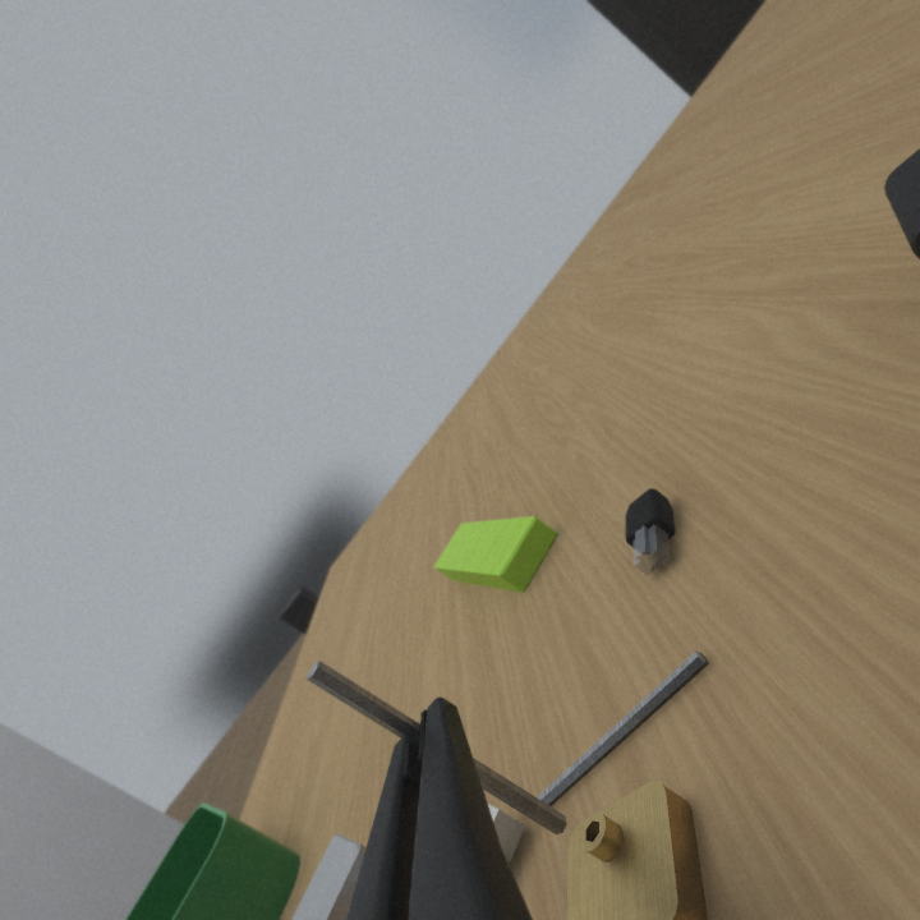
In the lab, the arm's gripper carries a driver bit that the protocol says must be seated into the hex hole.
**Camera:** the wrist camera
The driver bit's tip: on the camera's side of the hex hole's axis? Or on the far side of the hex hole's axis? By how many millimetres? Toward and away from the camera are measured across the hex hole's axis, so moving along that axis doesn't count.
1.3 mm to the camera's side
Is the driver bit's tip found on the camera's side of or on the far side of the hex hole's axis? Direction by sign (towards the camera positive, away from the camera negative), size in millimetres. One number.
1.3
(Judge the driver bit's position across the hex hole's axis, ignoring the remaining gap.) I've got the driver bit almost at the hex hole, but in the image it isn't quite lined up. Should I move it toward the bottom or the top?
top
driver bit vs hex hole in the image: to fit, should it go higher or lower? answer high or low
high
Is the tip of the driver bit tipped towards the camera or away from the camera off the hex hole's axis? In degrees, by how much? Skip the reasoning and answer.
0°
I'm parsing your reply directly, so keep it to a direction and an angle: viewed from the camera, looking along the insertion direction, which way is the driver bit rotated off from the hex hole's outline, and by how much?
counterclockwise 17°
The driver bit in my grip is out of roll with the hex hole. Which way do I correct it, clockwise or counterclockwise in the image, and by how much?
Clockwise, by 17°.
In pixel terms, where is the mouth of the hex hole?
x=592, y=831
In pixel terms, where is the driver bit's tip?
x=561, y=825
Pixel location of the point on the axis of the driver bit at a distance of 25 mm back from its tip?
x=482, y=776
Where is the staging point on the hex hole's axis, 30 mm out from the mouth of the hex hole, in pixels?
x=499, y=772
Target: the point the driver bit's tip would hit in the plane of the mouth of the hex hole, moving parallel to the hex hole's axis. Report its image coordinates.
x=590, y=843
